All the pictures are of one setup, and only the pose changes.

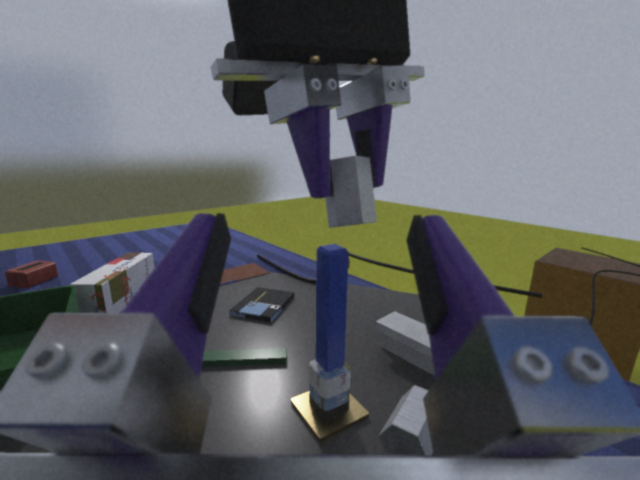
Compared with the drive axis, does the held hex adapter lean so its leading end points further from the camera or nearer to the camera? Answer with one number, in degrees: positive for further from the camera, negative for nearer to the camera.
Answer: -14
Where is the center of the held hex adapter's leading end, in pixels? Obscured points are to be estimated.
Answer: (352, 225)
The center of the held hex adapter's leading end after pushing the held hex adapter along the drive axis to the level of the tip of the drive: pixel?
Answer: (351, 243)

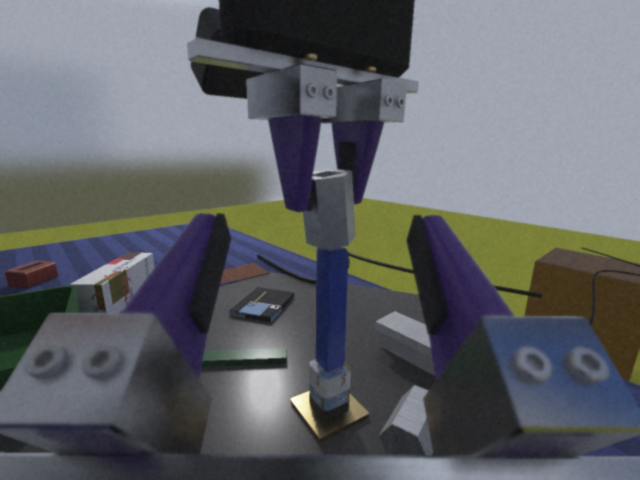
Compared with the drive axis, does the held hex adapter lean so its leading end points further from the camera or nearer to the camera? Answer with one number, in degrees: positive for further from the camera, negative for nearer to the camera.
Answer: 5
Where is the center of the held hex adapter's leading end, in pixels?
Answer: (331, 240)
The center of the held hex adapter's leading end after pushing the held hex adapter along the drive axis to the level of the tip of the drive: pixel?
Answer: (331, 248)
